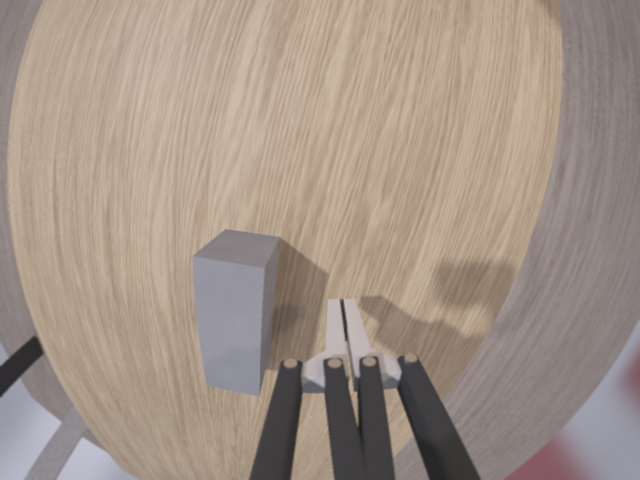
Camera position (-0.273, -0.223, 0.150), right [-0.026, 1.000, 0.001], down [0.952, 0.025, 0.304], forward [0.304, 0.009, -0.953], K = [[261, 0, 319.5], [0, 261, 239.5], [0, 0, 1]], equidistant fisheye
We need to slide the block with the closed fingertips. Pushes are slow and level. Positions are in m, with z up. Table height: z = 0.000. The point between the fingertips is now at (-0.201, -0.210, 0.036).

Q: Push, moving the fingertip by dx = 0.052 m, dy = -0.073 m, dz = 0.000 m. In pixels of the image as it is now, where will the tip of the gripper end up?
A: (221, 367)

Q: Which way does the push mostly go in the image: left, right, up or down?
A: left

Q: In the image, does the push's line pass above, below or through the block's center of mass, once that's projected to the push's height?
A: Below it

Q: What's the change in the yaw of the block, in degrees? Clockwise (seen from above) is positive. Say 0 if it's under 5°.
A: 31

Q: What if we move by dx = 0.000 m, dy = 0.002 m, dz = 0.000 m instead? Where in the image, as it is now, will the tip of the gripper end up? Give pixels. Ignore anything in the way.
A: (345, 306)

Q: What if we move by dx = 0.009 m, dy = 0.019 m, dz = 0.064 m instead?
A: (405, 419)

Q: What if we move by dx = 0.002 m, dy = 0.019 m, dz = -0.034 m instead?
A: (366, 281)

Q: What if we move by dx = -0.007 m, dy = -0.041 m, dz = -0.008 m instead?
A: (265, 285)
